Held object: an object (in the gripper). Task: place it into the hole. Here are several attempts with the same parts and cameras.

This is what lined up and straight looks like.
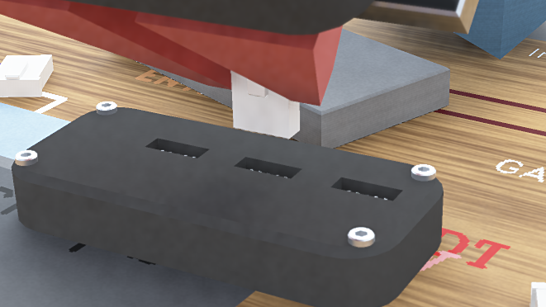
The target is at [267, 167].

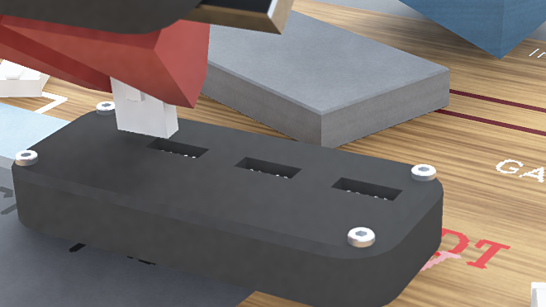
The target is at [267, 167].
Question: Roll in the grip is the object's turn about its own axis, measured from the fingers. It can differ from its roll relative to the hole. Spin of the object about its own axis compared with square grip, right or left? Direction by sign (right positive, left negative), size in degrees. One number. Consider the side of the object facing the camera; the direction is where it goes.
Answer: 0

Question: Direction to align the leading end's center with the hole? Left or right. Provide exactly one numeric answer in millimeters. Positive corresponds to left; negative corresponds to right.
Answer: -25.0

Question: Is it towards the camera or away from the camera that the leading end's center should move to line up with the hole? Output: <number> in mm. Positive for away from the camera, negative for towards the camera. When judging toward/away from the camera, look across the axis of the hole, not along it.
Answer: -17.8

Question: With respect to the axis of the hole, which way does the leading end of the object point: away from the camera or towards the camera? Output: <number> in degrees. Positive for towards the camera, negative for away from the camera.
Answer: -3

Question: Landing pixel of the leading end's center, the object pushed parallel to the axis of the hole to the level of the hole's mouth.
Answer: [148, 138]

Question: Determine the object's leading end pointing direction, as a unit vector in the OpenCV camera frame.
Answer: [0.09, 0.86, 0.51]

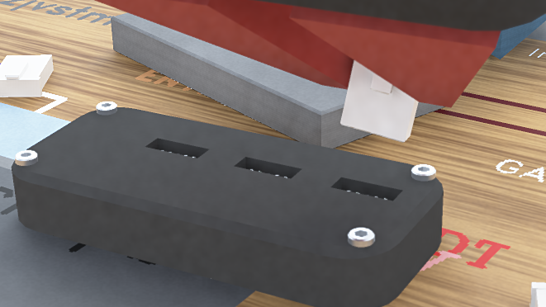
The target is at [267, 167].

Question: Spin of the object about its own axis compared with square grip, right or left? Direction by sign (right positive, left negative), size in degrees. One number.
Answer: +9

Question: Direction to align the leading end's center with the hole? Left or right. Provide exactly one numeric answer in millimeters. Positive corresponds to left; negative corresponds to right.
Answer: +21.4

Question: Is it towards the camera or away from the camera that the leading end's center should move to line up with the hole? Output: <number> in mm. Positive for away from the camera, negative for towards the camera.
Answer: +10.5

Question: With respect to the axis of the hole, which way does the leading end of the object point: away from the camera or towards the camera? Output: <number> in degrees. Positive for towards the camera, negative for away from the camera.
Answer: +6

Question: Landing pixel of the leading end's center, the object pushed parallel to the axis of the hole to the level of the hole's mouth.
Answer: [374, 189]

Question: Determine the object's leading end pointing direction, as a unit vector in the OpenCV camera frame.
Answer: [-0.17, 0.91, 0.38]

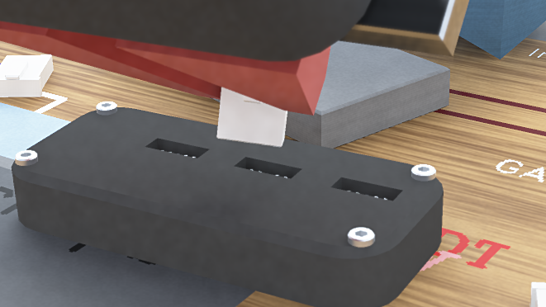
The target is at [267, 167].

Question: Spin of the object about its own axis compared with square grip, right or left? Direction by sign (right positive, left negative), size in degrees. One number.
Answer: +22

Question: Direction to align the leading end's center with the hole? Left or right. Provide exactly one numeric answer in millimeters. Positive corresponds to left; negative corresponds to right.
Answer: -3.3

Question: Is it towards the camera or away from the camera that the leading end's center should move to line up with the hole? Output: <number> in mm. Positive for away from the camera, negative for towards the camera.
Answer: +6.2

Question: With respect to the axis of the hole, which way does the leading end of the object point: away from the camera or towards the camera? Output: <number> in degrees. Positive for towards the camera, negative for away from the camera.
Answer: +6

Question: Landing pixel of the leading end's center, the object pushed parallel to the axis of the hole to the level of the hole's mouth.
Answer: [252, 181]

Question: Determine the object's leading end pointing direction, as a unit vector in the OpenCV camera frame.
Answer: [-0.09, 0.93, 0.36]

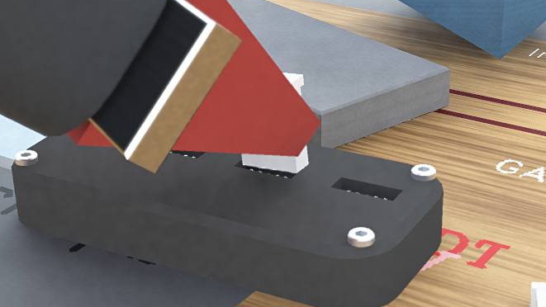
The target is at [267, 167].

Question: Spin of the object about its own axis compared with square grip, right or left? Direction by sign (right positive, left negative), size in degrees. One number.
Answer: +29

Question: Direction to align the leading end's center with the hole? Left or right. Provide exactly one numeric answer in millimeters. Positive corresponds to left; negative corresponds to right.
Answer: +1.6

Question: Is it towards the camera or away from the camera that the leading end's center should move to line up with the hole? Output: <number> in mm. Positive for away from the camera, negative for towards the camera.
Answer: +4.3

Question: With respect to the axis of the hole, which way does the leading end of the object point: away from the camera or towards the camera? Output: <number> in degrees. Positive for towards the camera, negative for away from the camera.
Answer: +2

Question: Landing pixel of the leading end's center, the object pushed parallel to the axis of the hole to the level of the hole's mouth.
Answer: [275, 176]

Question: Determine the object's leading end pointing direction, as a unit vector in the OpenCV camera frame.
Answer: [0.13, 0.90, 0.42]

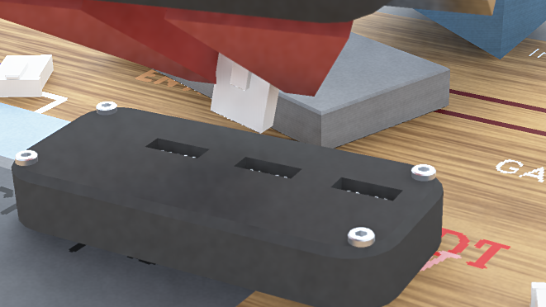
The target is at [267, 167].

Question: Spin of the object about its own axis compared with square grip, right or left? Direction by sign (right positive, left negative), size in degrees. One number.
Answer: -10

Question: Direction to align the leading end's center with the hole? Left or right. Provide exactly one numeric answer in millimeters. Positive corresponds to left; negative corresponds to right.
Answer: -5.2

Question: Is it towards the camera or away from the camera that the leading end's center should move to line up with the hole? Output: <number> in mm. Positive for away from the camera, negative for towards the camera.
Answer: -9.3

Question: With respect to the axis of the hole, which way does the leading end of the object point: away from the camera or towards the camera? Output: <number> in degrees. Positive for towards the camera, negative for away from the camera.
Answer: -6

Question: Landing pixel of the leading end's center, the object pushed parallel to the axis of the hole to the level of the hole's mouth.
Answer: [242, 149]

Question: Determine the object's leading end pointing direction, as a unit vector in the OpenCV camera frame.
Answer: [-0.13, 0.83, 0.54]

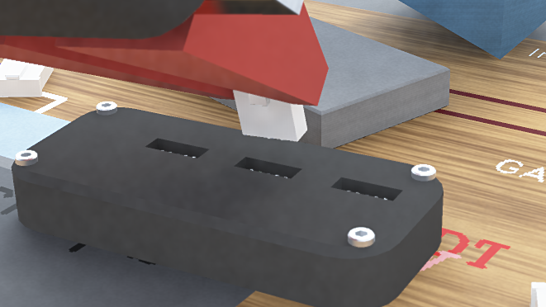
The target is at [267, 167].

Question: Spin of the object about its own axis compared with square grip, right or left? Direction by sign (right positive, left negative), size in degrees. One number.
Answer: +11

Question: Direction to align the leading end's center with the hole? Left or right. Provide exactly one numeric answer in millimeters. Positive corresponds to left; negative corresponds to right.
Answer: +1.7

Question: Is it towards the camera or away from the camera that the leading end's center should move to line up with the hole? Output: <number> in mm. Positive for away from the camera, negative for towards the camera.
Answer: -3.4

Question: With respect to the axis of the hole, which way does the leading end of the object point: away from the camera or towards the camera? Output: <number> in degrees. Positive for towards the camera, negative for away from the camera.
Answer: -6

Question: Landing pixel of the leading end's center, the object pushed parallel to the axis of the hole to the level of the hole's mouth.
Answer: [275, 160]

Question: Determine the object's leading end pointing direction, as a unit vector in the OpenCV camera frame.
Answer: [0.20, 0.82, 0.54]

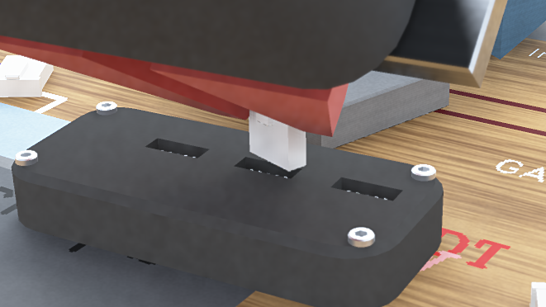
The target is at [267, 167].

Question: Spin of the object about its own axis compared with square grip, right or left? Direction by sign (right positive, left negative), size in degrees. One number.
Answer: -24

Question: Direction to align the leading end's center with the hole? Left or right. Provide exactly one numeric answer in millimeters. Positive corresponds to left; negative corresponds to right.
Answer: +2.1

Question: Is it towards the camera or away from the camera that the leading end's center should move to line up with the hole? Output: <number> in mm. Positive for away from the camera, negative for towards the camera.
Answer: +1.3

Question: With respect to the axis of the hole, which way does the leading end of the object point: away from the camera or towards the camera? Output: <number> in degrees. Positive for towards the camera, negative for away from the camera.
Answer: +2

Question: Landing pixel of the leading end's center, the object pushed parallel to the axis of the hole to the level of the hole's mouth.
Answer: [277, 170]

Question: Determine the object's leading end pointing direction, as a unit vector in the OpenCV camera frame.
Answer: [0.04, 0.90, 0.43]
